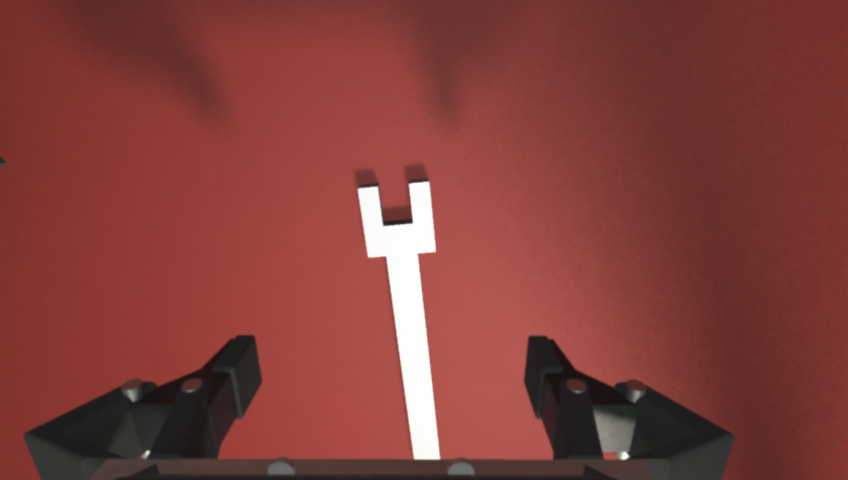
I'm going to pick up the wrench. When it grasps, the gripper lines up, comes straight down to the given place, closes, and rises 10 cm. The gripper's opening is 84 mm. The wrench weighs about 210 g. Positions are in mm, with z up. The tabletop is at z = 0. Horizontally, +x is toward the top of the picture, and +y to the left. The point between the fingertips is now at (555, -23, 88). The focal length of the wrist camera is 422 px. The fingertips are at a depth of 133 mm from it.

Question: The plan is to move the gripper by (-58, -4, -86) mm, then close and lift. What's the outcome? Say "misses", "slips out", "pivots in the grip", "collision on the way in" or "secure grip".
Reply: secure grip

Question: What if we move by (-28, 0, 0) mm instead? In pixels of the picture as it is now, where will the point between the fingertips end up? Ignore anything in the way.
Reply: (394, 428)
